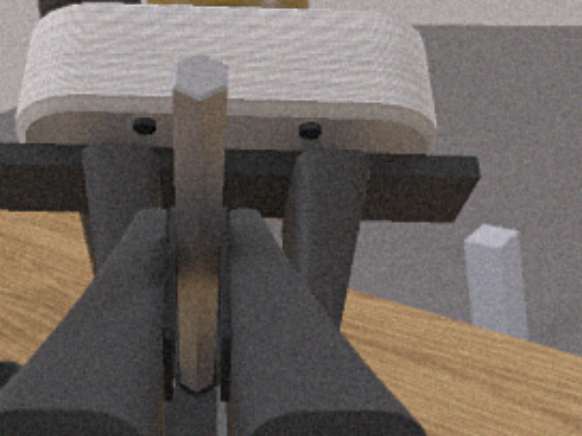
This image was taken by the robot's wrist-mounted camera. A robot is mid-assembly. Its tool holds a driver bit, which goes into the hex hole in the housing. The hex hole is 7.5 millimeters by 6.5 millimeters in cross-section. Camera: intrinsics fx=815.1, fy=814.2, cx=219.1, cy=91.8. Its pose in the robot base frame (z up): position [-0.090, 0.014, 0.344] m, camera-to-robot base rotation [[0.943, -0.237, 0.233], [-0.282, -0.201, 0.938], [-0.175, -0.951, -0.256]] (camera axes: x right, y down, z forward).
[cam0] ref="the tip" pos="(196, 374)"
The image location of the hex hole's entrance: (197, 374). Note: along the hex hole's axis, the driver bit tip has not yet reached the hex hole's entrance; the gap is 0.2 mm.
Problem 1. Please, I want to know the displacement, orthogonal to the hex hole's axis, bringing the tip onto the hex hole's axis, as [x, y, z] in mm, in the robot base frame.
[0.2, 0.0, 0.0]
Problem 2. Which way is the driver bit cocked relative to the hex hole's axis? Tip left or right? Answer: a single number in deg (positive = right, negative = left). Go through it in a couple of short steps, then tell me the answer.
Tip at (196, 374)
50 mm back along its center line: (198, 230)
If it were straight, that would be at (198, 229)
The difference has a component of 0.0 px right
At about 7.56 px/mm, that's 0.0 / 7.56 = 0.0 mm
Its tail end leans asin(0.0 / 50) = 0° that way
=> 0
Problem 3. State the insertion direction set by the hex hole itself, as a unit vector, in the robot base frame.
[0.00, 0.59, -0.81]
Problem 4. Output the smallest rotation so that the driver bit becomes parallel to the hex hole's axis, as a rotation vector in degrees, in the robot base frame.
[0, 0, 0]
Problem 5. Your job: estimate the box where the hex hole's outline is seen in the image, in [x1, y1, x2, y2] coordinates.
[179, 355, 215, 394]
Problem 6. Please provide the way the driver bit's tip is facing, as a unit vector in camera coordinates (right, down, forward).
[-0.03, 0.65, 0.76]
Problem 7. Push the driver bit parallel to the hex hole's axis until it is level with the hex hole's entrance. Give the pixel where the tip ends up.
(196, 375)
